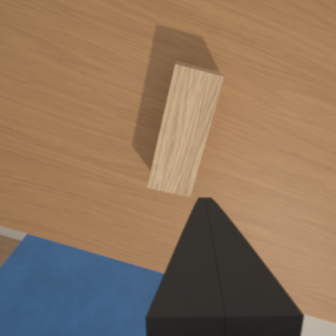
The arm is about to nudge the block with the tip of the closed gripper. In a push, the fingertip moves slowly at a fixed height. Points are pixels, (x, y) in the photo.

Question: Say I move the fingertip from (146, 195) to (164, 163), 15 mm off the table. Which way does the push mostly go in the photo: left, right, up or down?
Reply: up

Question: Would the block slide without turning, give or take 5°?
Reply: Yes.
